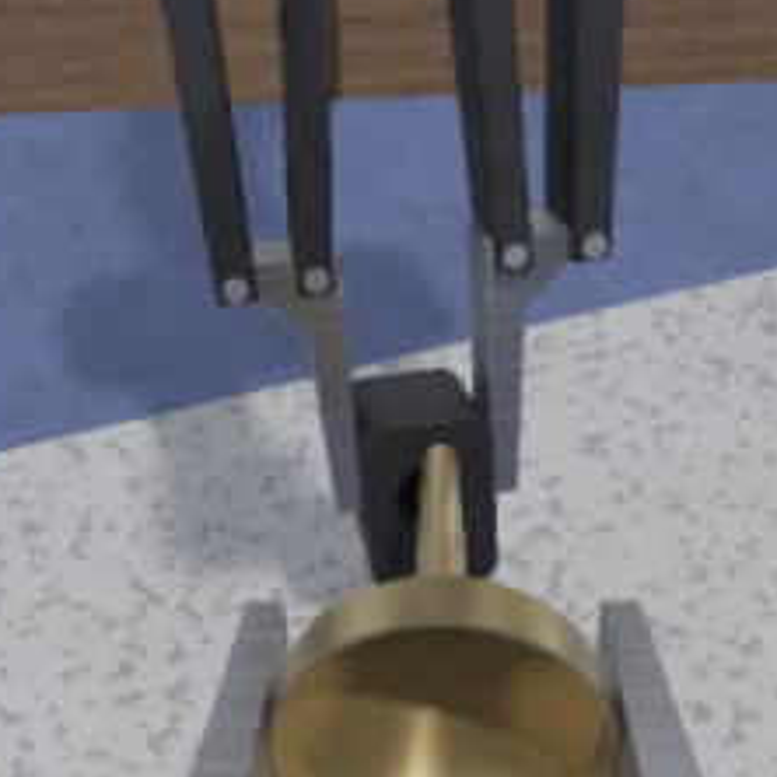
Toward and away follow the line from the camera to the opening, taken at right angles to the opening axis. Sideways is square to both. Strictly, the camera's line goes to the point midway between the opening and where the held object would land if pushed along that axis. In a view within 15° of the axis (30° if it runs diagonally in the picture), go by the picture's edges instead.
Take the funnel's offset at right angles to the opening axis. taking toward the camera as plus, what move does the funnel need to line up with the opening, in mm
-9.4 mm
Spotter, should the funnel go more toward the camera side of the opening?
No
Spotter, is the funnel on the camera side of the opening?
Yes
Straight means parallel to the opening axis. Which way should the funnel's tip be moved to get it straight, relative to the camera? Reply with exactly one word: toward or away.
away
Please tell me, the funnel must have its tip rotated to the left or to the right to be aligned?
To the left.
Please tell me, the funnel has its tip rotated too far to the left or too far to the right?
Too far to the right.
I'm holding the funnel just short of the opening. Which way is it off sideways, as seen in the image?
Right.
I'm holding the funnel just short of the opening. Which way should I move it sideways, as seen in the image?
Left.
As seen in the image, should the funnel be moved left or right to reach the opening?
Left
